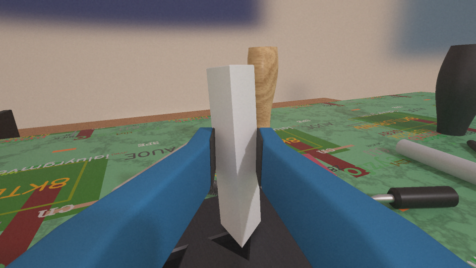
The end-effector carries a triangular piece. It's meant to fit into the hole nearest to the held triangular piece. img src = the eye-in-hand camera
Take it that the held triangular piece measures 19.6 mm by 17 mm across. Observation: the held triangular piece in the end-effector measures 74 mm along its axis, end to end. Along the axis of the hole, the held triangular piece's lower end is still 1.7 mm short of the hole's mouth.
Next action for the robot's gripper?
Swing the triangular piece's back end 2 deg to the right, pivoting on its lower end. Twist it 23 deg anticlockwise, as seen from its back end. Move the triangular piece 0.0025 m to the left and 0.0037 m nearer to the camera. Then guide it straight in.
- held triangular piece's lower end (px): (241, 230)
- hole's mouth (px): (235, 239)
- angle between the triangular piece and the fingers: 94 deg
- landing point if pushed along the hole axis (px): (241, 233)
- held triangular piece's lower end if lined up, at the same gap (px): (235, 236)
